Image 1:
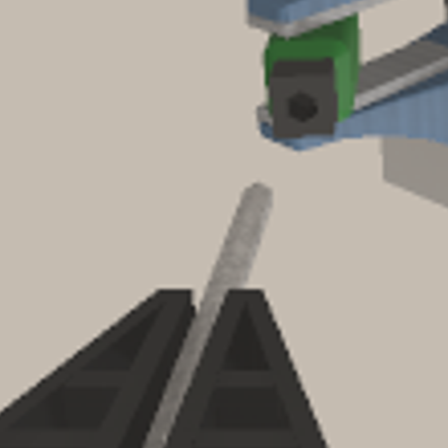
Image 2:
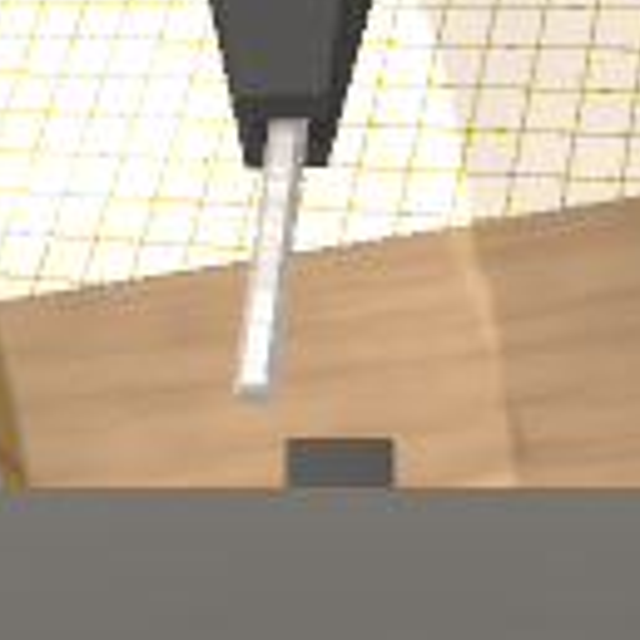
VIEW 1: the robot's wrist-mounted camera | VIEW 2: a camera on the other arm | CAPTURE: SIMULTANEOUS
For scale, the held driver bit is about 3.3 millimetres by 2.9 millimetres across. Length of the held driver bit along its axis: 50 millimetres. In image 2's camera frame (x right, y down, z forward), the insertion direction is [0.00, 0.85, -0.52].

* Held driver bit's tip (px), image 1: [258, 195]
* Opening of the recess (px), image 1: [301, 107]
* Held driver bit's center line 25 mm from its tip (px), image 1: [217, 310]
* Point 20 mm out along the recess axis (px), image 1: [279, 194]
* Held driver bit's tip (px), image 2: [254, 395]
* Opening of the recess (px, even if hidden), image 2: [338, 464]
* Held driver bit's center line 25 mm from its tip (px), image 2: [285, 152]
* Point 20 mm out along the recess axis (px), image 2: [333, 244]
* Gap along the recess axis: 8.7 mm
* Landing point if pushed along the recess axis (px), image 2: [252, 494]
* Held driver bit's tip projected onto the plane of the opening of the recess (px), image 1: [269, 158]

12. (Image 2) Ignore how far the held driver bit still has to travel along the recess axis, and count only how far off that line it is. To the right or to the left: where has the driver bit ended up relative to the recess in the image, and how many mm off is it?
To the left, 6.0 mm

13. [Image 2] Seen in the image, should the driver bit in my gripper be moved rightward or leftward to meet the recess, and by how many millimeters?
Rightward, 6.0 mm

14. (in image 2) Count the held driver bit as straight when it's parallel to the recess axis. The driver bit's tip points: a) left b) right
a

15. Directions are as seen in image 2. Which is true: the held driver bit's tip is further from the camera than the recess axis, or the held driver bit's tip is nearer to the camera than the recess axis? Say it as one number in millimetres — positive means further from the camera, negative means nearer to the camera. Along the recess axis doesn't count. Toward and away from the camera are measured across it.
4.0

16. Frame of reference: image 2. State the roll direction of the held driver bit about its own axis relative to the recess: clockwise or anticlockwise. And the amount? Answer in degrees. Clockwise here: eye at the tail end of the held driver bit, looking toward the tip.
Unclear from this view: somewhere between 24 degrees clockwise and 8 degrees anticlockwise. I'd look again from closer, or from another side.

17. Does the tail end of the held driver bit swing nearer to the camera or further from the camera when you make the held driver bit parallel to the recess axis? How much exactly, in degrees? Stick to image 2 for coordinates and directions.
0 degrees

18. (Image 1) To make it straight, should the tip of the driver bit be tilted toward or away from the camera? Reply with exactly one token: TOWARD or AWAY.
TOWARD

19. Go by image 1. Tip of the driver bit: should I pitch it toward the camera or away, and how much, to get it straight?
Toward, 5°

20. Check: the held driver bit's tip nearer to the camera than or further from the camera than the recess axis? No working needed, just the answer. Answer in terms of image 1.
Further
